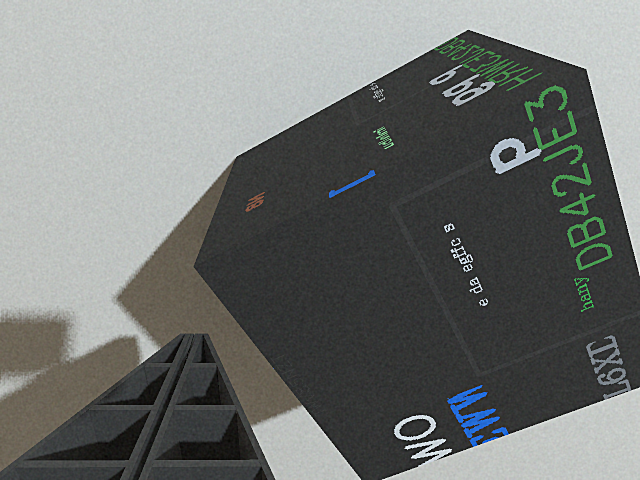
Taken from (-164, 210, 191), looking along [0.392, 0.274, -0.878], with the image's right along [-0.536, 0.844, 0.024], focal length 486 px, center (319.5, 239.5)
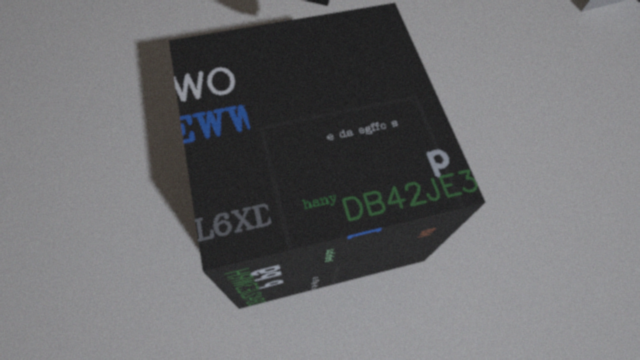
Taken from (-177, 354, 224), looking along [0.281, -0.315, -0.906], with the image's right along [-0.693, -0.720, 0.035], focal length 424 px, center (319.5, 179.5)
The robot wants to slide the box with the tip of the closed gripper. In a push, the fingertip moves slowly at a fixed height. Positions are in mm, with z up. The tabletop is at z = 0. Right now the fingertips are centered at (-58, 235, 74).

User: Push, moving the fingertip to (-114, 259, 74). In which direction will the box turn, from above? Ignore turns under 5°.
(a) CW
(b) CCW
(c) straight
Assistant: a

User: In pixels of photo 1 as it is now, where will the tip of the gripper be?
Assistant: (363, 253)

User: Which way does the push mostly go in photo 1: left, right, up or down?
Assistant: right

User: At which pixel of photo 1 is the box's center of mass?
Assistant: (418, 250)

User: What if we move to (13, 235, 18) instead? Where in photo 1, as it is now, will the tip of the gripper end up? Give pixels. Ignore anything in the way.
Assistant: (154, 368)

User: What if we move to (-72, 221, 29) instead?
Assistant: (203, 230)

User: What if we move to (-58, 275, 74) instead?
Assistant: (306, 398)
